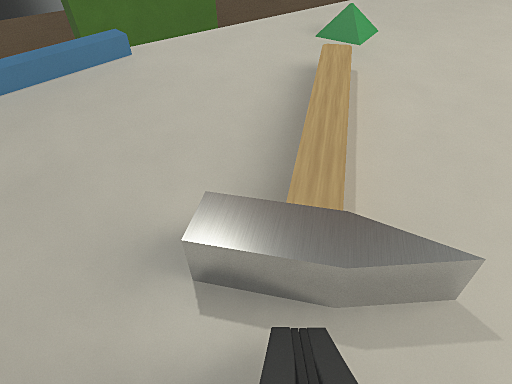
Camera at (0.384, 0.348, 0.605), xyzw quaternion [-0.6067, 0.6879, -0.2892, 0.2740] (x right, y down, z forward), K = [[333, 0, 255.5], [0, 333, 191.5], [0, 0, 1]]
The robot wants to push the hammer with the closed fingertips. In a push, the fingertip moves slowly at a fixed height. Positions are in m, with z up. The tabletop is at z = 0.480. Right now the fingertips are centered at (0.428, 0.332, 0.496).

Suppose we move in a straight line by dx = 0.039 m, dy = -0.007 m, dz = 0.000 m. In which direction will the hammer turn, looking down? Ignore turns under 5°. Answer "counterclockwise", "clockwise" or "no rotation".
no rotation
